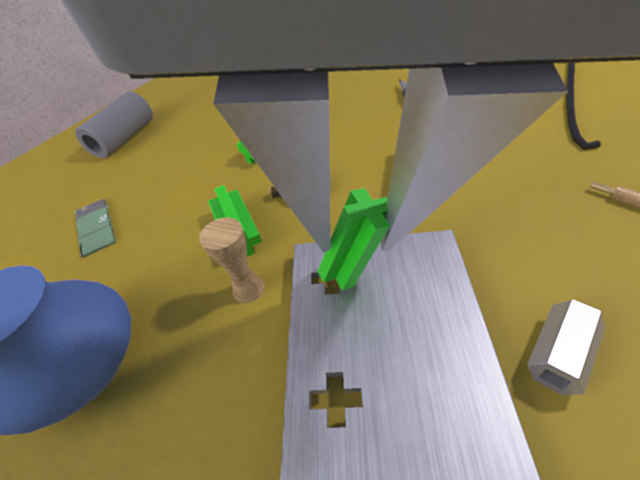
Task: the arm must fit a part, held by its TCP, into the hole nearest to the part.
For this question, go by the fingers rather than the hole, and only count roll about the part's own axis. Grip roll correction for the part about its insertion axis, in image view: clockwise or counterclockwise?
clockwise
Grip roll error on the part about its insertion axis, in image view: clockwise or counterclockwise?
counterclockwise
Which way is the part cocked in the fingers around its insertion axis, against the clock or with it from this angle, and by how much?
Against the clock, 25°
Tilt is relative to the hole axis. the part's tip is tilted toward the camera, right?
no
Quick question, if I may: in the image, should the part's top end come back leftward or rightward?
It should come back 19° leftward.
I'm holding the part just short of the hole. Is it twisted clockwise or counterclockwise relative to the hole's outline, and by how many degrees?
Counterclockwise, 25 degrees.
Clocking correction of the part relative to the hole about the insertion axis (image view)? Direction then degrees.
CW 25 deg
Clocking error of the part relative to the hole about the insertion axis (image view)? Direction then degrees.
CCW 25 deg
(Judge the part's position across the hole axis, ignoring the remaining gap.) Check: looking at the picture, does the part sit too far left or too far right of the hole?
Too far right
